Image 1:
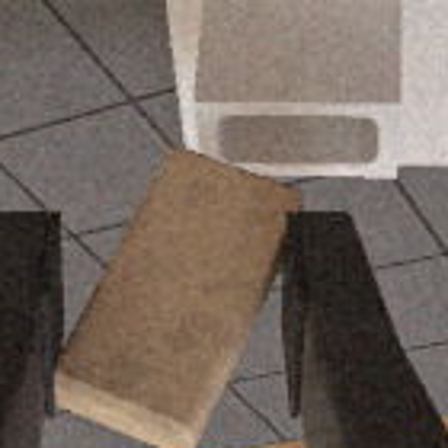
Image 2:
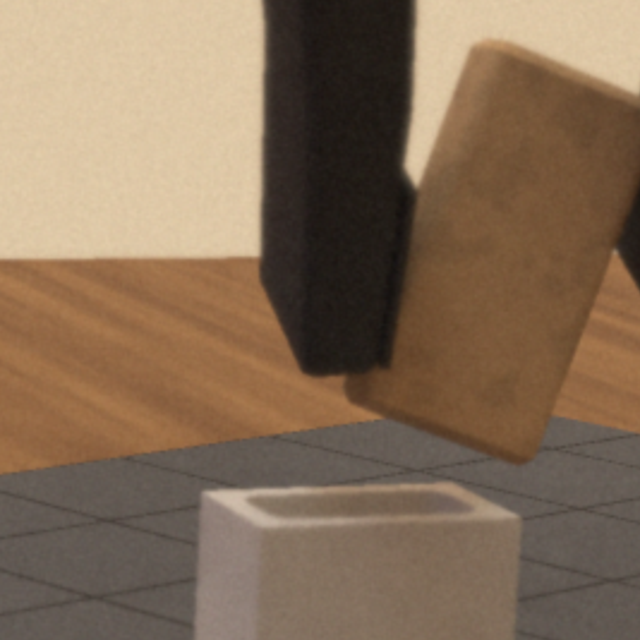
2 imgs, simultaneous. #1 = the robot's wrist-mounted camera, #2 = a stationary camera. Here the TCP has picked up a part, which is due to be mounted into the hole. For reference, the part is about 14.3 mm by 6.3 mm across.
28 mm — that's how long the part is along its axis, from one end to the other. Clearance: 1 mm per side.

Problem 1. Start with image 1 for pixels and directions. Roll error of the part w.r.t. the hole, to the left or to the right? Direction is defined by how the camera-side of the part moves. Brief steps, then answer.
Across its tip, its midline runs from (182, 158) to (298, 202)
Matched to the hole, that would run from (182, 161) to (298, 199)
So it's rolled about 5° to the right
So: Right
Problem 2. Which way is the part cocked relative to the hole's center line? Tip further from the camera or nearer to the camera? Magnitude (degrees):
3 deg nearer
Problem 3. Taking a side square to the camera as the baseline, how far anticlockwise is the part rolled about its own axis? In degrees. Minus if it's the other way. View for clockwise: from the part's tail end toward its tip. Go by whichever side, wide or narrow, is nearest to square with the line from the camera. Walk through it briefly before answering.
Across its tip, its midline runs from (182, 158) to (298, 202)
Square to the camera, that would run from (183, 151) to (296, 209)
So it's rolled about 13° anticlockwise
So: +13
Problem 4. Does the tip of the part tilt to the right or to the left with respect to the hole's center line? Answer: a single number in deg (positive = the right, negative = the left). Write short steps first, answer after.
Tip at (239, 180)
20 mm back along its center line: (155, 346)
If it were straight, that would be at (226, 358)
The difference has a component of 72.8 px to the left
At about 10.82 px/mm, that's 72.8 / 10.82 = 6.7 mm
Its tail end leans asin(6.7 / 20) = 20° that way, so its tip points to the right
So: +20
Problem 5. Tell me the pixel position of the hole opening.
(297, 140)
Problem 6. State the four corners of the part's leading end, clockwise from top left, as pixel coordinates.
(181, 146), (299, 189), (297, 214), (182, 171)
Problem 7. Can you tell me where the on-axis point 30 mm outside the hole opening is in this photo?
(284, 409)
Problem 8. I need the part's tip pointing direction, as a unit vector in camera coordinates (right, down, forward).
[0.41, -0.79, 0.45]
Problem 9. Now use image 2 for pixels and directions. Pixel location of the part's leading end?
(433, 434)
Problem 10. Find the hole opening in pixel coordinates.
(360, 504)
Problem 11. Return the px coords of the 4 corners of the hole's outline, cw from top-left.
(236, 496), (439, 489), (485, 512), (277, 520)
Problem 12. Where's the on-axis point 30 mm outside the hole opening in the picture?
(383, 90)
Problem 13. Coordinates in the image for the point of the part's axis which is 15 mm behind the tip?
(507, 241)
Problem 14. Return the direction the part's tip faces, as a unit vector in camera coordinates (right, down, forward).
[-0.35, 0.93, 0.05]
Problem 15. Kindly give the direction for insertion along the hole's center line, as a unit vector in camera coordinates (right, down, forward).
[-0.05, 0.98, 0.20]
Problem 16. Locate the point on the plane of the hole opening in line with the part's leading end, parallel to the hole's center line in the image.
(429, 502)
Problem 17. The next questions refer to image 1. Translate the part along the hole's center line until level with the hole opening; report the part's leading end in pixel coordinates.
(242, 139)
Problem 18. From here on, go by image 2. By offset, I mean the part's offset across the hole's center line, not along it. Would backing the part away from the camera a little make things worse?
Yes
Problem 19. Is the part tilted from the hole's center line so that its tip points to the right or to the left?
Left
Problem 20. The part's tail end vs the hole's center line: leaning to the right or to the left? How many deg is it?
18 deg right
